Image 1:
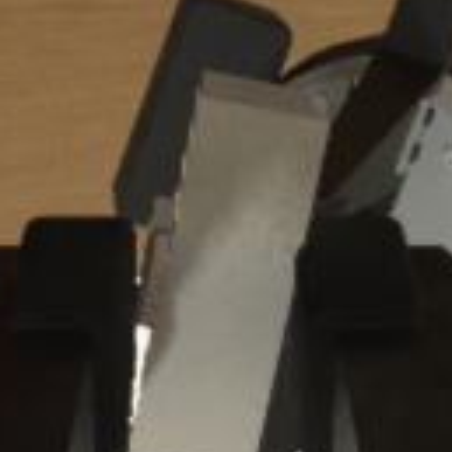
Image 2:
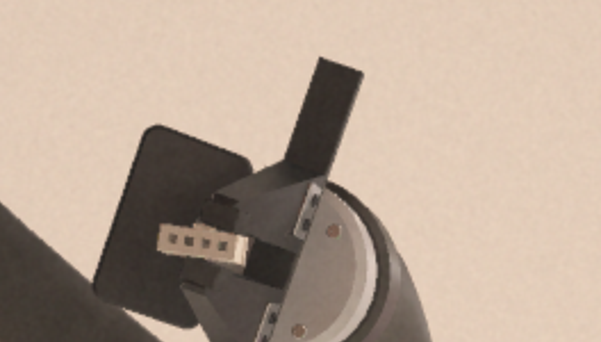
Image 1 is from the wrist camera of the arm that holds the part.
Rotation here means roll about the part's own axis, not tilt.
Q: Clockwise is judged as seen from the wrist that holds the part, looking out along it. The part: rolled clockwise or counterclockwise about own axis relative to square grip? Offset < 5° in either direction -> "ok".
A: Clockwise

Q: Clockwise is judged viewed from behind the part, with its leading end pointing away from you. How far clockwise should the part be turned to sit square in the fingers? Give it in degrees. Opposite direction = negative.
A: -12

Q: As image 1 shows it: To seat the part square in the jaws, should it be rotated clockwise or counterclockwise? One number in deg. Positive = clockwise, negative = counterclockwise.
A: -12
